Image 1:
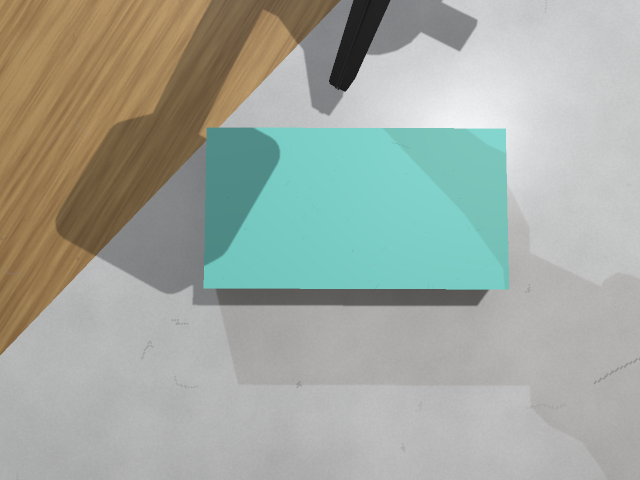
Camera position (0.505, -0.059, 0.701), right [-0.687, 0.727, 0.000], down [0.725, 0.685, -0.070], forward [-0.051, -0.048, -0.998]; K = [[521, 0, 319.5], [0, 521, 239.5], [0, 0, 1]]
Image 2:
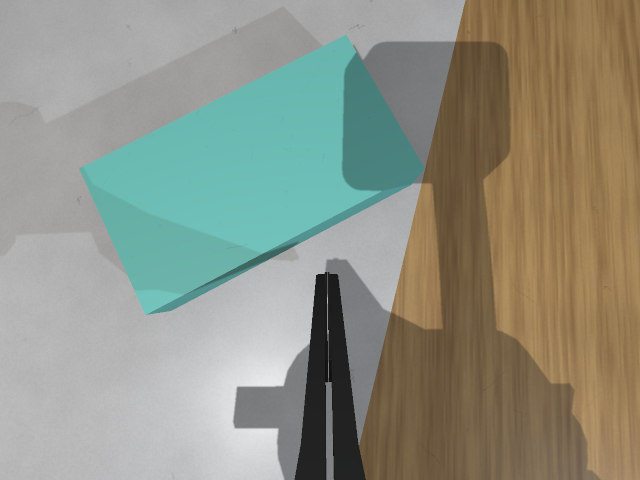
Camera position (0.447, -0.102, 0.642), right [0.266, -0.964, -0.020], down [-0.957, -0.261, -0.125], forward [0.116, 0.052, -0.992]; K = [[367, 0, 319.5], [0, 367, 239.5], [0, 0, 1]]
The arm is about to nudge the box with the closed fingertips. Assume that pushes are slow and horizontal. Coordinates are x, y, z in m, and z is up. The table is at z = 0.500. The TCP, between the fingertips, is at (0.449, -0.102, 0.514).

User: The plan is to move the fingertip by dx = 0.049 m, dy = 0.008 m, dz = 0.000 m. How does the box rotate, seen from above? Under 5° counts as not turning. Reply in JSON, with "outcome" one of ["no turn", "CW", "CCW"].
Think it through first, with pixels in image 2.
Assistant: The push goes from (327, 282) to (341, 147).
In image 2, it goes mostly up.
The center of mass is at (255, 177).
The push's line passes right of the center of mass.
Pushing up, right of the center of mass, turns it counterclockwise.
Answer: {"outcome": "CCW"}
